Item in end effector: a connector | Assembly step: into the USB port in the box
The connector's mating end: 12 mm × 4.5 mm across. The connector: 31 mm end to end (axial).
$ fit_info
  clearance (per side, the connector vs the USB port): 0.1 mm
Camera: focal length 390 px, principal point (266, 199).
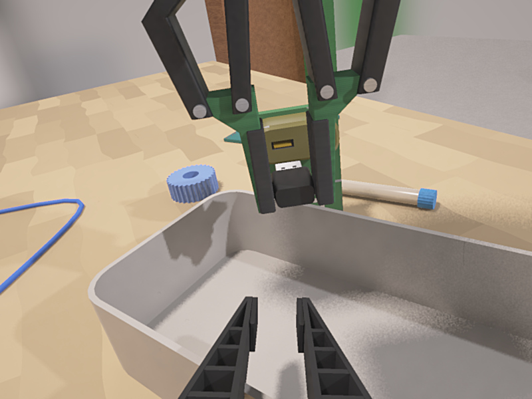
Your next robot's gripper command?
It's lined up and straight, so push it straight in.
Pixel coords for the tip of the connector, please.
(288, 166)
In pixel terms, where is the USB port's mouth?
(282, 144)
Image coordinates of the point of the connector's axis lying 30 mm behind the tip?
(295, 196)
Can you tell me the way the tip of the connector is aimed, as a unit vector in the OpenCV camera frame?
[-0.05, -0.48, 0.88]
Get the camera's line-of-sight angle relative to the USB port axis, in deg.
21.3 deg
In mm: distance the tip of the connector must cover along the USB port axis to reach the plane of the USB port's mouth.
30 mm
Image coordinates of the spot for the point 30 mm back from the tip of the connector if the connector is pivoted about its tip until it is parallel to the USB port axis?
(295, 196)
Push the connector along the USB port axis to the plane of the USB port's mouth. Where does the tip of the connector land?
(282, 144)
